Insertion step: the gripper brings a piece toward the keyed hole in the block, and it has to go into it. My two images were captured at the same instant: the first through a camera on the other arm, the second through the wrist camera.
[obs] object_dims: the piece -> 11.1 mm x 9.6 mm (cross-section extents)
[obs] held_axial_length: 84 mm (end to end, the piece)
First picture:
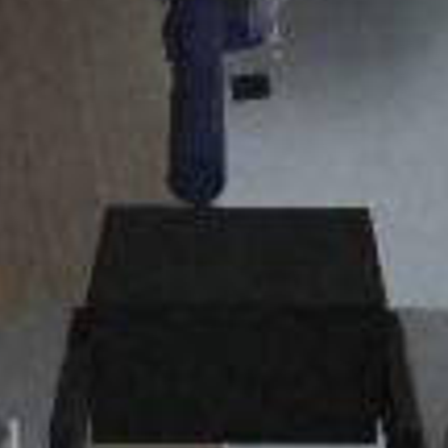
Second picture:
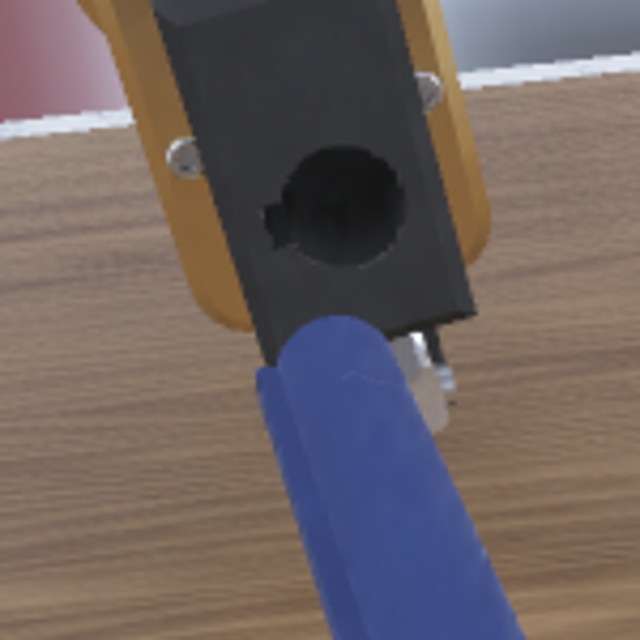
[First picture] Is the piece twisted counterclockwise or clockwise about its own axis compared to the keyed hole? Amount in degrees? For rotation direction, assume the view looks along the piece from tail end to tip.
11° clockwise
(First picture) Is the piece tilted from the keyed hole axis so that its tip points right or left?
right
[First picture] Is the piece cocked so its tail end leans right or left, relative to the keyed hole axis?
left
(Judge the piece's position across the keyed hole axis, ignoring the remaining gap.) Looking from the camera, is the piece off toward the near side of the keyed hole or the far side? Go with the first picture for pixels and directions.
Far side
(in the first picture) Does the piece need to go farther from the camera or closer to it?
Closer to the camera, by 4.3 mm.
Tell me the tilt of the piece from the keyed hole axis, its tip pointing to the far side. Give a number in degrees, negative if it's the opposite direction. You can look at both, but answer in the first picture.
3
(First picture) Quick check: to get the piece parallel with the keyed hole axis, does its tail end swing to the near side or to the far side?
far side
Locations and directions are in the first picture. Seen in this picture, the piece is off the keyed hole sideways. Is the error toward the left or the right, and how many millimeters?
Toward the left, 2.9 mm
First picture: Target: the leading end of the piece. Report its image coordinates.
[196, 181]
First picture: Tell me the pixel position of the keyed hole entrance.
[211, 260]
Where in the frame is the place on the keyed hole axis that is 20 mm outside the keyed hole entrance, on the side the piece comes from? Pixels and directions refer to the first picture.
[215, 186]
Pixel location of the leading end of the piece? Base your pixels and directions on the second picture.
[335, 372]
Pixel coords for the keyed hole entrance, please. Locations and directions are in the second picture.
[343, 208]
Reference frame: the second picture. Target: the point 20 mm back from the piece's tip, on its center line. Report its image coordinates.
[377, 478]
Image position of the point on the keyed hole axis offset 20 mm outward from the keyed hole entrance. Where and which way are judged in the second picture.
[364, 282]
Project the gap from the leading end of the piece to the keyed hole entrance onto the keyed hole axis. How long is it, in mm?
29.1 mm
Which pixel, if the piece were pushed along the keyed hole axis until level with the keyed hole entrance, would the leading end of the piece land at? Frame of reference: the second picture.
[308, 254]
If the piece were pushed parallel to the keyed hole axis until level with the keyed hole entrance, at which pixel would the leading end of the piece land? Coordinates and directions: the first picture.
[188, 285]
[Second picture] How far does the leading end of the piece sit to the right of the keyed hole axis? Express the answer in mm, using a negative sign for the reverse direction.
-4.0
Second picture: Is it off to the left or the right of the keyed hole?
left
